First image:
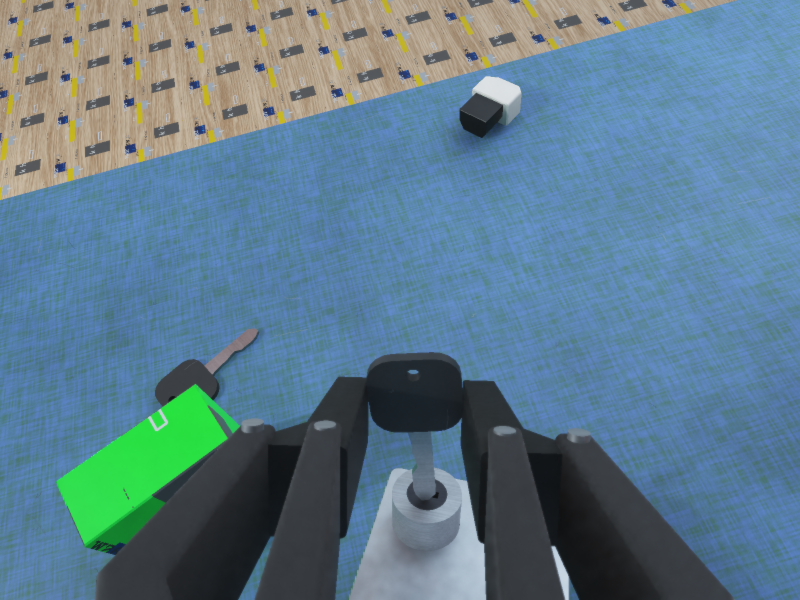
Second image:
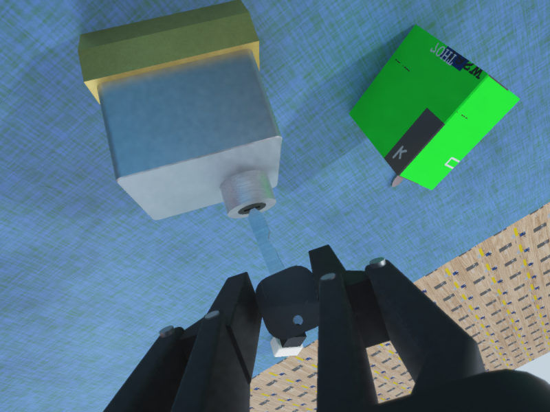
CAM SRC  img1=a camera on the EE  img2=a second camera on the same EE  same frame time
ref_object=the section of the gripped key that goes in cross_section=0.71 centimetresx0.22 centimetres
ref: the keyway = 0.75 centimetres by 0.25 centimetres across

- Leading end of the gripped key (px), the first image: (424, 497)
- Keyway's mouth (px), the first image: (426, 493)
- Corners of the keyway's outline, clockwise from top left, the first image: (416, 488), (439, 492), (437, 498), (414, 494)
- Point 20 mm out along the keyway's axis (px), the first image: (428, 448)
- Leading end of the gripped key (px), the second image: (253, 209)
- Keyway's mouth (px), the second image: (252, 208)
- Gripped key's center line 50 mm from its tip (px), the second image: (297, 318)
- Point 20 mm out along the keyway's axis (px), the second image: (264, 250)
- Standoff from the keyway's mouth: 1.2 mm
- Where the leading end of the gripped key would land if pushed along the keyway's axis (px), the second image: (252, 206)
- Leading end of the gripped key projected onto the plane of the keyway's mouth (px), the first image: (424, 500)

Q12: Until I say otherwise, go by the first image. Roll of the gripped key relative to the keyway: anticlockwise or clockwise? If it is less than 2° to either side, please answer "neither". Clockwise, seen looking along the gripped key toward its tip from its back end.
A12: Anticlockwise

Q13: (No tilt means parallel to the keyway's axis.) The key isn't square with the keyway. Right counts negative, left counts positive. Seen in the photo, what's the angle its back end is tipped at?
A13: 5°

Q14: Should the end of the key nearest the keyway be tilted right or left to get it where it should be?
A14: left

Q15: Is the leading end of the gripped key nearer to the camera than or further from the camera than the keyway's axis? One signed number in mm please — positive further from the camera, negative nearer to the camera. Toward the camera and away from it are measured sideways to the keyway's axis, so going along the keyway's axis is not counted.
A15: -2.7

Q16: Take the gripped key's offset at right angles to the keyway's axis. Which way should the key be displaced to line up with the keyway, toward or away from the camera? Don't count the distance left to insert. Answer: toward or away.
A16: away

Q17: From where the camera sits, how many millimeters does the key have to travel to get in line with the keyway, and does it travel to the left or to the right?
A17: 0.6 mm, to the right

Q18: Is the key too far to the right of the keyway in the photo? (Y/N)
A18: N
